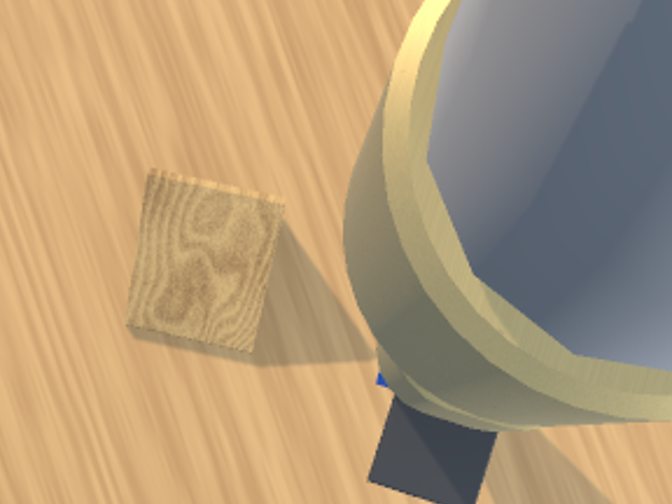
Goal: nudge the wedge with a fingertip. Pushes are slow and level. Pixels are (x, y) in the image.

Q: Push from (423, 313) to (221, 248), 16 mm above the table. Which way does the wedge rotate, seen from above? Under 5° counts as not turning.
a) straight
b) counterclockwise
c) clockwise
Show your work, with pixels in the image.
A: In the image, it goes mostly left.
The center of mass is at (207, 247).
The push's line passes through the center of mass.
Pushing left, through the center of mass, slides it with almost no turn.
Answer: a
